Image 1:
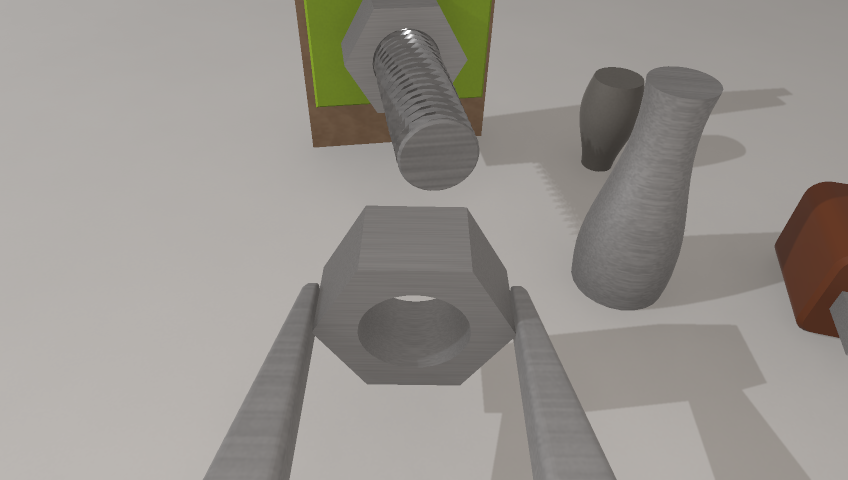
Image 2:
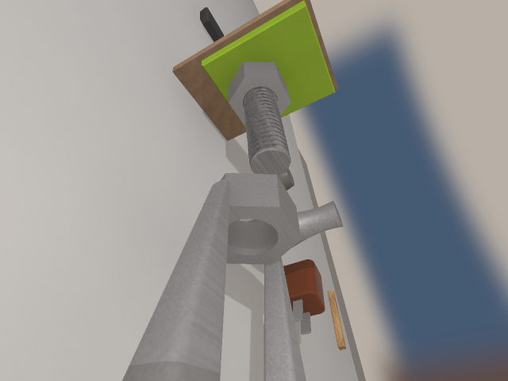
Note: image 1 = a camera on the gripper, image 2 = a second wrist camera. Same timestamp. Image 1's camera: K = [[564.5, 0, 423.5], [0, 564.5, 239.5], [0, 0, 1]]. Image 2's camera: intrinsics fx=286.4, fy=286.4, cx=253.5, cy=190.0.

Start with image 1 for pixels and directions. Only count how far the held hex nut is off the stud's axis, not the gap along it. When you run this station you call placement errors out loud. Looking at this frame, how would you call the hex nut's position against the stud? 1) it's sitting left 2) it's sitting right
1

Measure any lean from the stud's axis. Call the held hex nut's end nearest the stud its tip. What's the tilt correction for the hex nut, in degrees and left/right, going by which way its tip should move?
9° left

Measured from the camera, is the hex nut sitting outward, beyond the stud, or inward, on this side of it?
Outward

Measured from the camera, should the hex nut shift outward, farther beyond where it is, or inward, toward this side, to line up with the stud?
Inward
